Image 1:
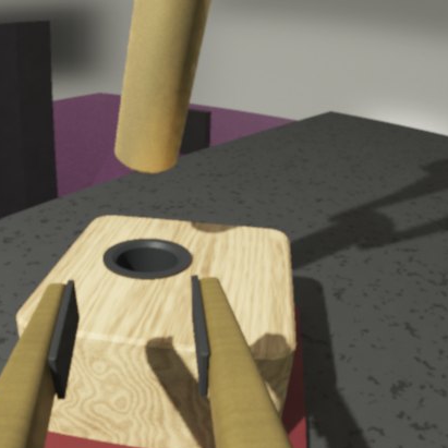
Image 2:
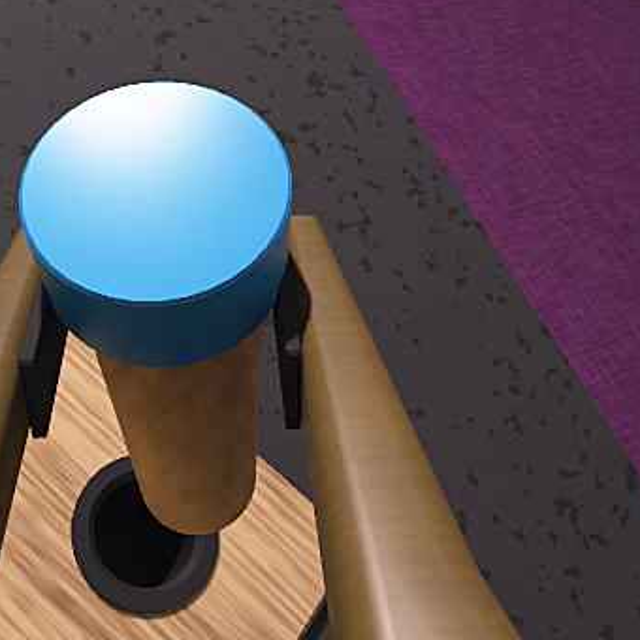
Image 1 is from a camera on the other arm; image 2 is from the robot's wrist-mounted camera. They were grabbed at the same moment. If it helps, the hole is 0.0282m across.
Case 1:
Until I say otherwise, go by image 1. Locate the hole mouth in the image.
(147, 256)
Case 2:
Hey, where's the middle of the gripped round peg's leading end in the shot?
(145, 157)
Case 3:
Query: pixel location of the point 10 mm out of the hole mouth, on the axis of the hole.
(147, 235)
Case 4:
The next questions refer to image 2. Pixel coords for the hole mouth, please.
(147, 529)
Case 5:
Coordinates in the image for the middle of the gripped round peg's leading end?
(198, 477)
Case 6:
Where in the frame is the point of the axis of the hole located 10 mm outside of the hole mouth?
(157, 520)
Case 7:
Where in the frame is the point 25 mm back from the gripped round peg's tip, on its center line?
(192, 439)
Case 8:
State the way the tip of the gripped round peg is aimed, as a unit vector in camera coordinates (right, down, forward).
[0.04, 0.57, 0.82]
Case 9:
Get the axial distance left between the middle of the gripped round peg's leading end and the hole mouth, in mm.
46.3
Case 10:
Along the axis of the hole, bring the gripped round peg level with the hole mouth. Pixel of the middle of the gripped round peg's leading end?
(146, 526)
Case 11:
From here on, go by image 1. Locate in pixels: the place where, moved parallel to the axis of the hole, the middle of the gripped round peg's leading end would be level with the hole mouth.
(145, 256)
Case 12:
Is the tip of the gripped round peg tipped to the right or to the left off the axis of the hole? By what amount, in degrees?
8° left
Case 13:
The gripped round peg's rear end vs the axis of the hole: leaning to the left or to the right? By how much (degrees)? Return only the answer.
8° right
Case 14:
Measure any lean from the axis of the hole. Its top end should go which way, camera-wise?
Away from the camera.
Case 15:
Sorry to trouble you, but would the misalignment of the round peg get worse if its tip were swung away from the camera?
Yes
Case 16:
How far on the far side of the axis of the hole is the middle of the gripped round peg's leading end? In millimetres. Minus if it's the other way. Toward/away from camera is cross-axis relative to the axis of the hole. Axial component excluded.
-0.7
